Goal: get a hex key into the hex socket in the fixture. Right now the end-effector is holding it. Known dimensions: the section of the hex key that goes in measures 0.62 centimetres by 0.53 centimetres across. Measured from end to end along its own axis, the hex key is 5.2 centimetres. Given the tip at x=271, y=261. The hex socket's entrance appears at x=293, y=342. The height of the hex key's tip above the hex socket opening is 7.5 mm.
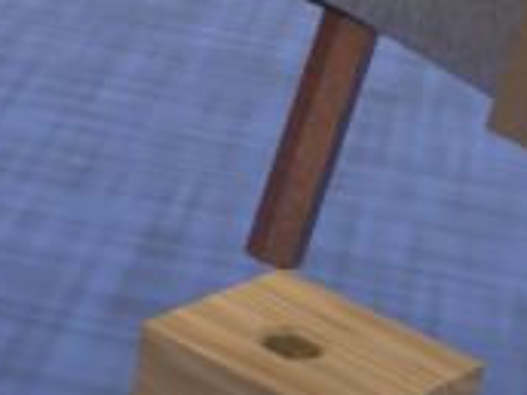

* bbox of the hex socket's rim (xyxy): [264, 328, 322, 356]
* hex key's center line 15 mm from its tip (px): x=317, y=123
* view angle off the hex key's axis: 78°
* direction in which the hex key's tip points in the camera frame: [-0.30, 0.93, 0.23]
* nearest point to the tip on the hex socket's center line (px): x=305, y=277
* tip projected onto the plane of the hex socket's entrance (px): x=260, y=326
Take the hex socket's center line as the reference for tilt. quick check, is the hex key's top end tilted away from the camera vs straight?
yes
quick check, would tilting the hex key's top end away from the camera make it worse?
yes
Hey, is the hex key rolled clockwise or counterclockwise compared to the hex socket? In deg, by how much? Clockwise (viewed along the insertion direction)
20° clockwise
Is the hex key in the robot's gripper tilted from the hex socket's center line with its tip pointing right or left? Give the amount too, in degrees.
8° left
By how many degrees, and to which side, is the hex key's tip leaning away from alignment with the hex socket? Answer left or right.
8 degrees, left
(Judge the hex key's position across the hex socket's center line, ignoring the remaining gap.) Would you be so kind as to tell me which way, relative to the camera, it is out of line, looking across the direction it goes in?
Away from the camera
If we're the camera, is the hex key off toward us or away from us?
away from us
